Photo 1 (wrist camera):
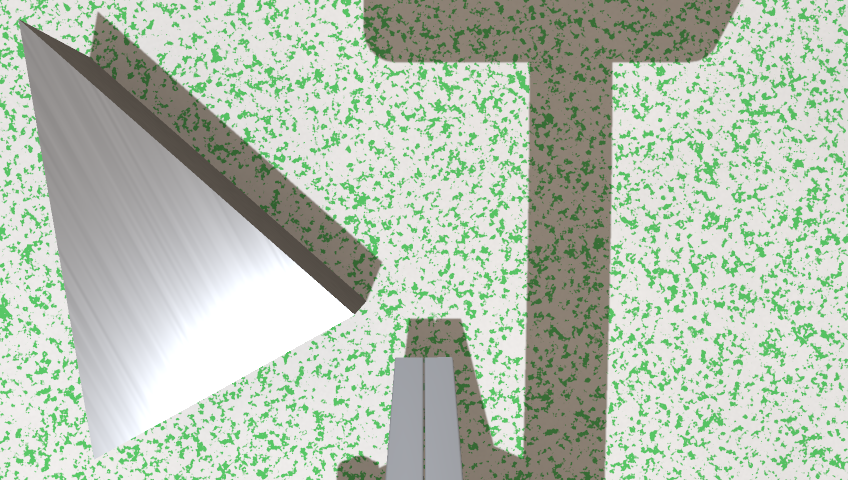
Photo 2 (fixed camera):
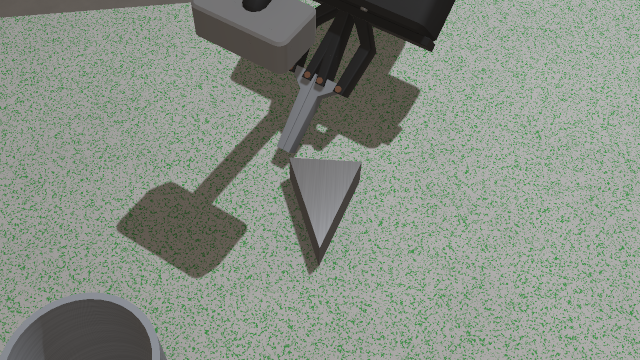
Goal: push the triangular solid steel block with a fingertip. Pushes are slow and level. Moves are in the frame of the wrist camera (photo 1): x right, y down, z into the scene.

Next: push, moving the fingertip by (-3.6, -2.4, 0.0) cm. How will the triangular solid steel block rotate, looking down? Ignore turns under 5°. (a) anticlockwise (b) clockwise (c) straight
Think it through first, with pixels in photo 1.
The push goes from (424, 373) to (234, 243).
In photo 1, it goes mostly left.
The center of mass is at (181, 262).
The push's line passes above the center of mass.
Pushing left, above the center of mass, turns it counterclockwise.
Answer: a
